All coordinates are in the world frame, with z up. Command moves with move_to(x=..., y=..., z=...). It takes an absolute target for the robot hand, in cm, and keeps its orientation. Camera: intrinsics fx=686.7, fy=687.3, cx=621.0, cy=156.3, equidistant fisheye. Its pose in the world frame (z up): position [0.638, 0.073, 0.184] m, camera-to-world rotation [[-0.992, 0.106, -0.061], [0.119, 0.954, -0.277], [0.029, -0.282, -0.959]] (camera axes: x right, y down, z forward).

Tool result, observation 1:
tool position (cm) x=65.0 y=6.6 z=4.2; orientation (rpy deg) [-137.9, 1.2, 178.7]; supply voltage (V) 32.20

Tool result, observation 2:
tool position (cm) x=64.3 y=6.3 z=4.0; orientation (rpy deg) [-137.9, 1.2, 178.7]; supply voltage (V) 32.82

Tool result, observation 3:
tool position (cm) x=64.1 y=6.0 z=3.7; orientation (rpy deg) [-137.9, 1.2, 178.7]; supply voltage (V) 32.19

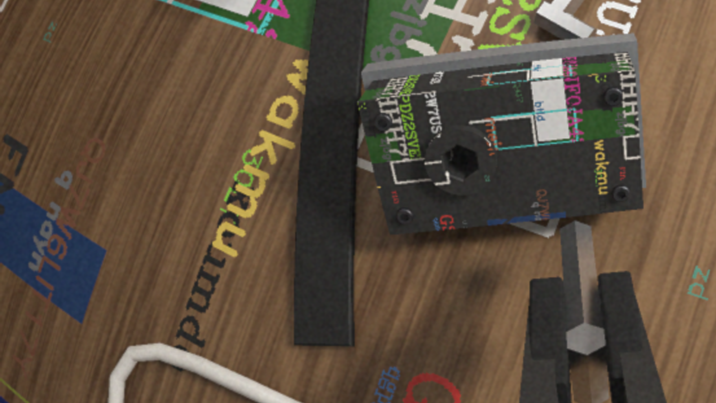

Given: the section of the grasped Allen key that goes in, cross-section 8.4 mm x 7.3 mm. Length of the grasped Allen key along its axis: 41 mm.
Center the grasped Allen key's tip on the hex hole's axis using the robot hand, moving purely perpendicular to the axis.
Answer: move_to(x=66.7, y=4.7, z=4.8)
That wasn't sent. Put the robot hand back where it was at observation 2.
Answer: move_to(x=64.3, y=6.3, z=4.0)
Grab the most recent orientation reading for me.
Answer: [-137.9, 1.2, 178.7]
